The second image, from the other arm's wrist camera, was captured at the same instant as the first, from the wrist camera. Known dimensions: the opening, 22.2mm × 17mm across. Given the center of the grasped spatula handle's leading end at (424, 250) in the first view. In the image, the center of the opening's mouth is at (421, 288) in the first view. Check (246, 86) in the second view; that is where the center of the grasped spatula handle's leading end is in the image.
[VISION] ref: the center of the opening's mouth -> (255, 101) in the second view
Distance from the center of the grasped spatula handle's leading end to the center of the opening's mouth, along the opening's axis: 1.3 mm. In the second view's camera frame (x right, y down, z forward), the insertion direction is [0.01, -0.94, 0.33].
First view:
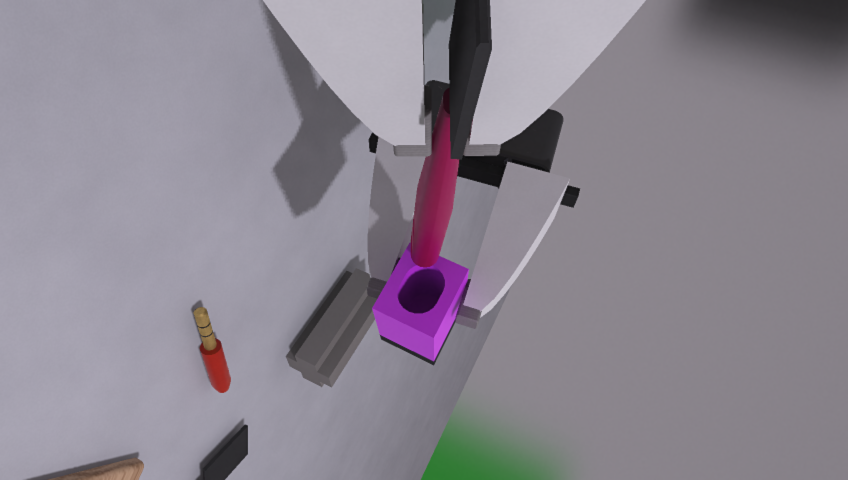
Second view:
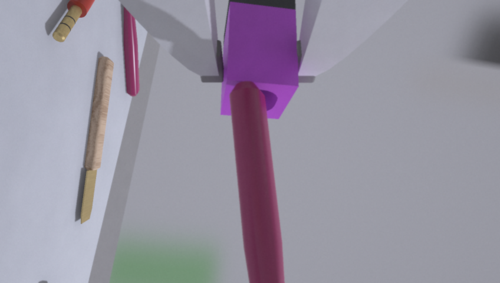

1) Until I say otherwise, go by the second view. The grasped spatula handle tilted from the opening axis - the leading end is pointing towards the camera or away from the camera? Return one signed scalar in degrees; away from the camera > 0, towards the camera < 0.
-6

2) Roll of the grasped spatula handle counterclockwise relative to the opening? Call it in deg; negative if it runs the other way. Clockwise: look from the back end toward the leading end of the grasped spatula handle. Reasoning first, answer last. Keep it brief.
Across its leading end, its midline runs from (237, 88) to (255, 84)
Matched to the opening, that would run from (237, 86) to (255, 85)
So it's rolled about 27° counterclockwise
Answer: +27

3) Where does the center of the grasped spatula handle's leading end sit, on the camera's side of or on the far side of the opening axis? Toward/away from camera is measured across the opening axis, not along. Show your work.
The second view: leading end at (246, 86), opening at (255, 101)
The first view: leading end at (424, 250), opening at (421, 288)
Let g be the gap along the axis, d the offset away from the second view's camera, and s the offset to the right in the second view
s ≈ -3.9 mm
In the second view it looks -5.9 mm out along the axis: 0.9 g + 0.44 d + 0.01 s = -5.9
In the first view it looks 15.7 mm out along the axis: 0.37 g - 0.87 d - 0.33 s = 15.7
Solving: g = 1.3 mm, d = -16.0 mm
Answer: camera's side

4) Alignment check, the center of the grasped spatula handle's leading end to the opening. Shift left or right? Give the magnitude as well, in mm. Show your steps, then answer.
Leading end at (246, 86), opening at (255, 101)
Gap along the axis ≈ 1.3 mm
Pushed straight in, it lands at (246, 83)
Its miss has a component of 9.7 px left
Scale that way ≈ 2.49 px/mm
Offset = 9.7 / 2.49 = 3.9 mm
Answer: right, 3.9 mm
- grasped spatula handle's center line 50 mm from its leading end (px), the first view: (433, 206)
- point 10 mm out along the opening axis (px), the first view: (420, 278)
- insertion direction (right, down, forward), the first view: [0.02, 0.44, 0.90]
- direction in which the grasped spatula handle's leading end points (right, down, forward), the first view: [-0.06, 0.31, 0.95]
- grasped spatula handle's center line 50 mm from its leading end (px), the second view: (260, 221)
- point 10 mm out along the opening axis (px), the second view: (255, 123)
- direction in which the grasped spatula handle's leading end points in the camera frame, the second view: [-0.10, -0.97, 0.22]
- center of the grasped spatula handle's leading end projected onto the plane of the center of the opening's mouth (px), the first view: (424, 251)
